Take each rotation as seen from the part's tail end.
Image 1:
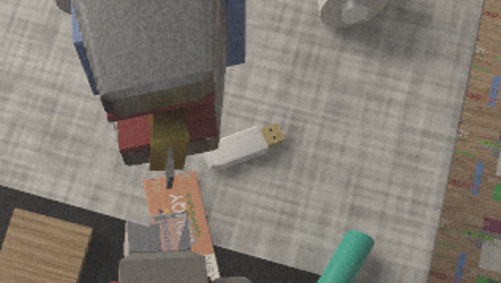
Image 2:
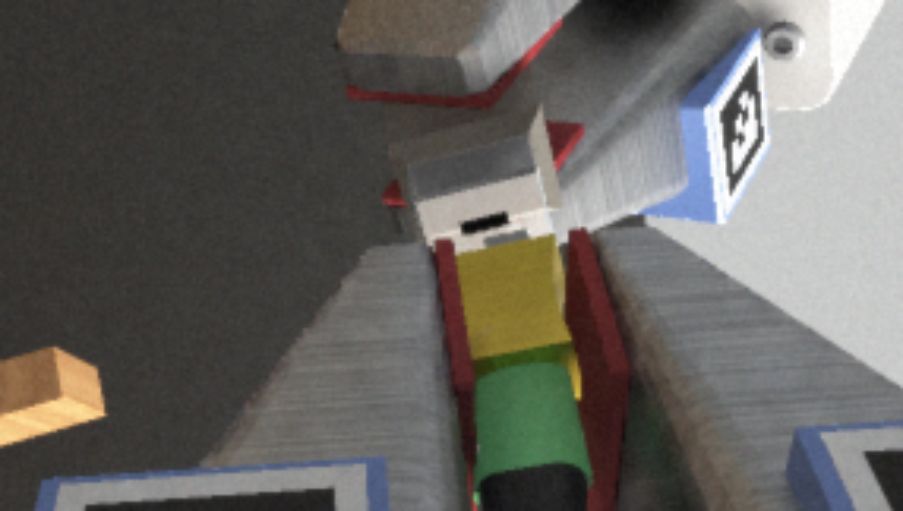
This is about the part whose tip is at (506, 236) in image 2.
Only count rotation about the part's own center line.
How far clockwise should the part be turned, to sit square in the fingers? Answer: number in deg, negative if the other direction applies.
12
